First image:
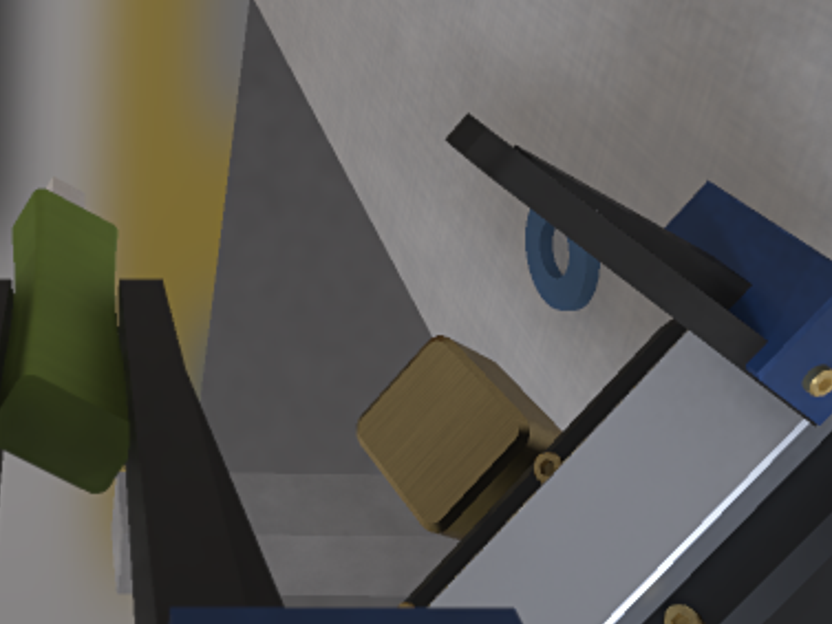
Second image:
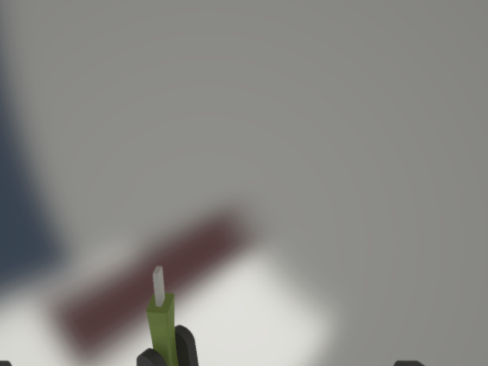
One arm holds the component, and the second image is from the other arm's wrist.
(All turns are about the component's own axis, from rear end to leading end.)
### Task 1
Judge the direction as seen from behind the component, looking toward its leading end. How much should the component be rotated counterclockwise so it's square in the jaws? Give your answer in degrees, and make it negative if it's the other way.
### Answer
+30
